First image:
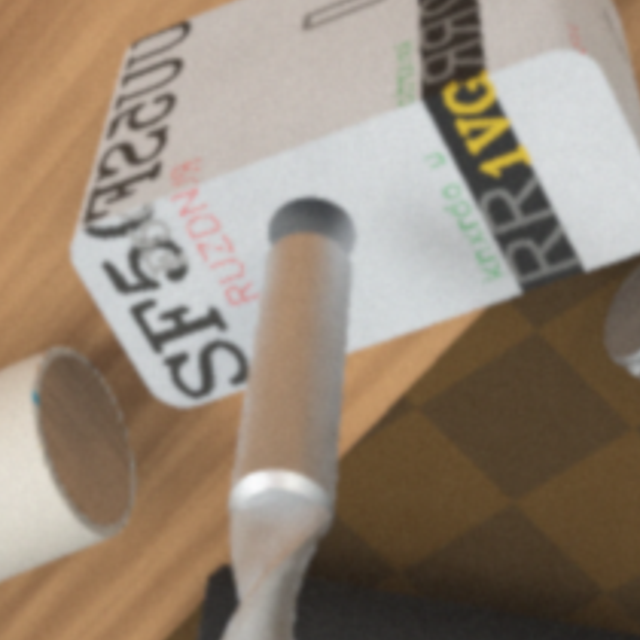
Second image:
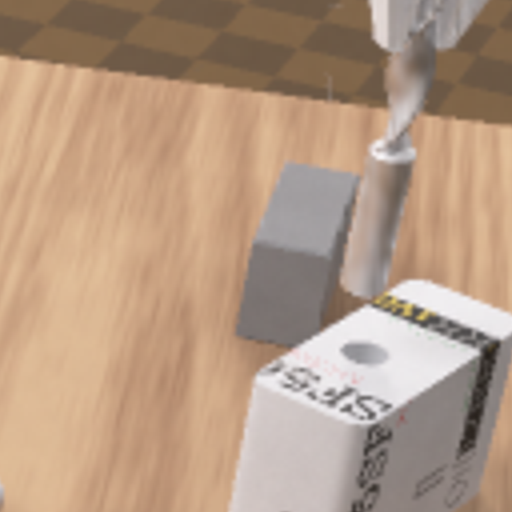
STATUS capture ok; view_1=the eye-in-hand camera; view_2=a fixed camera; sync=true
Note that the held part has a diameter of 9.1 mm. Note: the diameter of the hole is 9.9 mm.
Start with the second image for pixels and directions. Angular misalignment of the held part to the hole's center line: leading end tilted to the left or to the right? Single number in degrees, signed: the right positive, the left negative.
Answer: -0.5

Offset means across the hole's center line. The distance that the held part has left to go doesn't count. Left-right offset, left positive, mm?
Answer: 3 mm

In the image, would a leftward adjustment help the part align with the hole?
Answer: No

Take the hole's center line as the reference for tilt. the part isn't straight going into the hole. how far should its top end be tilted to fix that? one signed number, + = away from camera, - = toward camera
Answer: +3.7°

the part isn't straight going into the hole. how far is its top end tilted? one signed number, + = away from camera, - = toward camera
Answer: -3.7°

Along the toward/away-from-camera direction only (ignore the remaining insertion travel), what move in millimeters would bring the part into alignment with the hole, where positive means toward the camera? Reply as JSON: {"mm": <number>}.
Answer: {"mm": 5}

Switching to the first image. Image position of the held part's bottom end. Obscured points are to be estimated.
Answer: (309, 262)

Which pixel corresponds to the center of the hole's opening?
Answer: (311, 234)

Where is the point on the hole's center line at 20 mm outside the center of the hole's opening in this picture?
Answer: (303, 358)

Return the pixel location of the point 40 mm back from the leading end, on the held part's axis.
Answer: (271, 594)

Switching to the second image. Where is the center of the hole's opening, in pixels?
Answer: (365, 353)

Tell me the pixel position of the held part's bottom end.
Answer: (362, 287)

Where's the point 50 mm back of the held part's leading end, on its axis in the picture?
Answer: (411, 66)

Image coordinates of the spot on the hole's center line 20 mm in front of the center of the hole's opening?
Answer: (383, 266)

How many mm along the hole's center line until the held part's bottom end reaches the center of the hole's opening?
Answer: 12 mm

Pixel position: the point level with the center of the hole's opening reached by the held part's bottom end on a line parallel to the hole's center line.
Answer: (351, 340)

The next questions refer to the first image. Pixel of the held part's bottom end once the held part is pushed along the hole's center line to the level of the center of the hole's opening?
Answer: (314, 192)
